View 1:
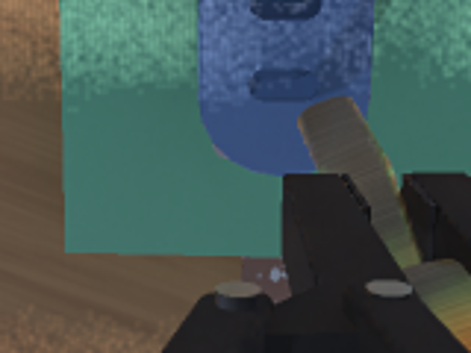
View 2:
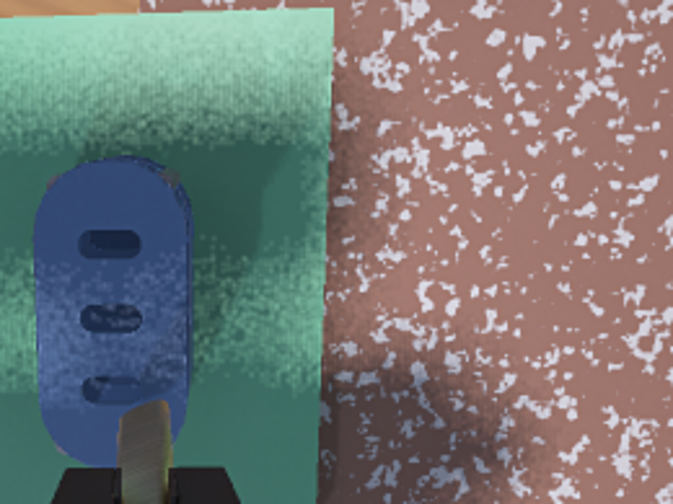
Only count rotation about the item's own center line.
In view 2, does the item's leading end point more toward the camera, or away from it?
Away

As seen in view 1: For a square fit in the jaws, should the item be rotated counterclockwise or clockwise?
Clockwise

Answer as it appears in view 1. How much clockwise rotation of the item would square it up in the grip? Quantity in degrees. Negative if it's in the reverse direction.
24

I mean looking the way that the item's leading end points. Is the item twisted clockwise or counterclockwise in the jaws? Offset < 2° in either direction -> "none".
Counterclockwise
